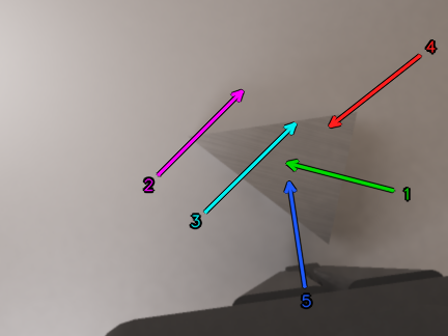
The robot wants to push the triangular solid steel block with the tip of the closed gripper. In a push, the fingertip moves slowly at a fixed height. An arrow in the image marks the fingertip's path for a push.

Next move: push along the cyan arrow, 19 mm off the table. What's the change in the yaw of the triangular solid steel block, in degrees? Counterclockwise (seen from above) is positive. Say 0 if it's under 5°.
-58
